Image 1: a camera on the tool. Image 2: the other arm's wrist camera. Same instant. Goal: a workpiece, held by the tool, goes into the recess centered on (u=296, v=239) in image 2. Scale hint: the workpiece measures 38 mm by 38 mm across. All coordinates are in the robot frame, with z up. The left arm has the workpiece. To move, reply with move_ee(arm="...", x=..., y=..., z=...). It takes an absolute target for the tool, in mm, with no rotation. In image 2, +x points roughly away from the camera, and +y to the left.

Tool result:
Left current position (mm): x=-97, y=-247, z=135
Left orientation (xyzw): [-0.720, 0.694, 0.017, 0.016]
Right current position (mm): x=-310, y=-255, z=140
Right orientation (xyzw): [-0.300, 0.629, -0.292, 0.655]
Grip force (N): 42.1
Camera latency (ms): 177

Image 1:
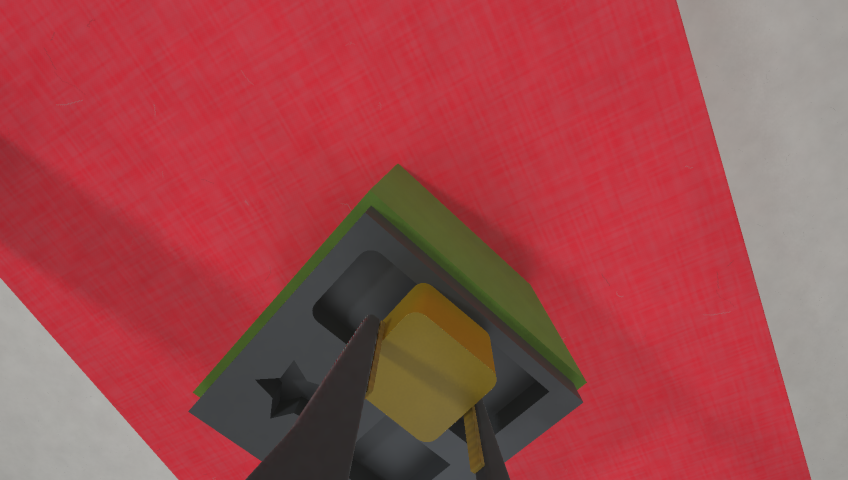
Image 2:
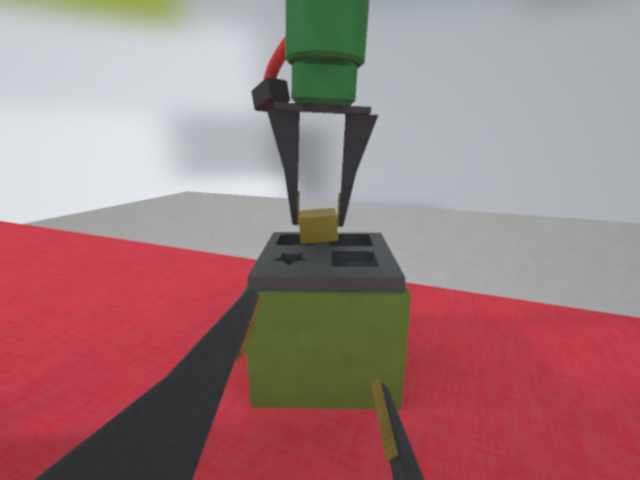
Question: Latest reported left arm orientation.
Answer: [-0.720, 0.694, 0.017, 0.016]
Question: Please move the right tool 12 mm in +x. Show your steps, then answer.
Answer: Now at x=-310, y=-255, z=140
Move by x=12, y=0, z=0
x: -310 + 12 = -298
y: -255 + 0 = -255
z: 140 + 0 = 140
So: move_ee(arm="right", x=-298, y=-255, z=140)
